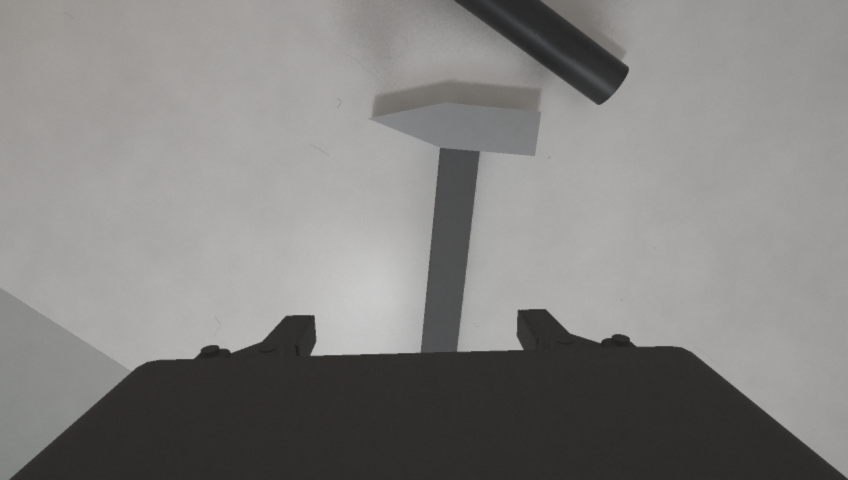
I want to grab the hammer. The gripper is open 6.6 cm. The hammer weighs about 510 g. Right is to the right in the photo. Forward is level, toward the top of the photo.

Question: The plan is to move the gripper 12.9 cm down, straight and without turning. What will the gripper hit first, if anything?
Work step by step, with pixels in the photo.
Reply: Path of the gripper's tip: (416, 325) to (414, 235)
Height above the table: 17.5 cm to 4.6 cm
Nothing is in the way.
Answer: Nothing

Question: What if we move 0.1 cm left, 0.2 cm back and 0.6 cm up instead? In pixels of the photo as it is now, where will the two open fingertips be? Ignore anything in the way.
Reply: (310, 341) and (518, 336)
